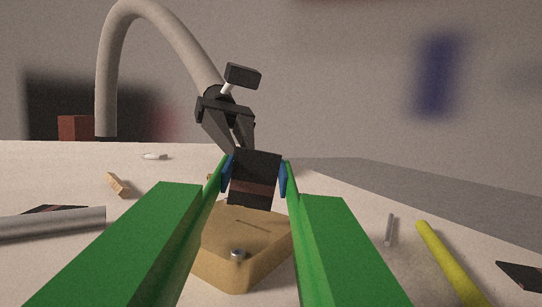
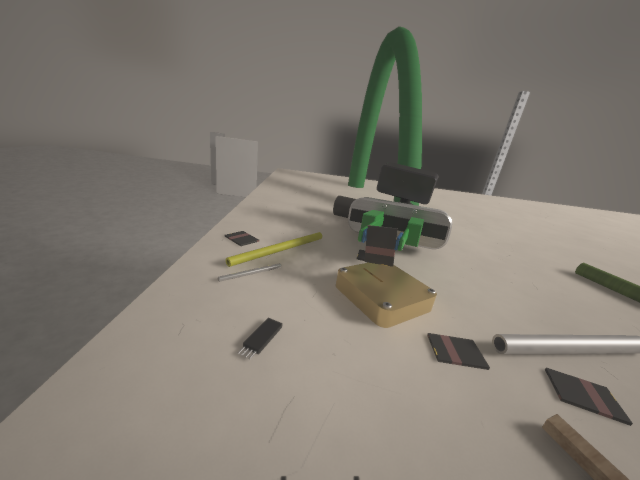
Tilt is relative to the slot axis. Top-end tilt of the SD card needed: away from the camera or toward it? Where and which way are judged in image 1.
The top end needs tilting 5.4° away from the camera.

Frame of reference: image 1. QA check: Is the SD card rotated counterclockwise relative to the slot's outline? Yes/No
Yes

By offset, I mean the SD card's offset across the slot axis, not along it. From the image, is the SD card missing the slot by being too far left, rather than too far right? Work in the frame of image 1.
Yes

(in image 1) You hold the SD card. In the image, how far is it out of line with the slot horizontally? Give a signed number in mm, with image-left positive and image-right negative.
+2.8 mm

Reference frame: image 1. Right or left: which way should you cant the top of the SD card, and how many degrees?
Left, 7.4 degrees
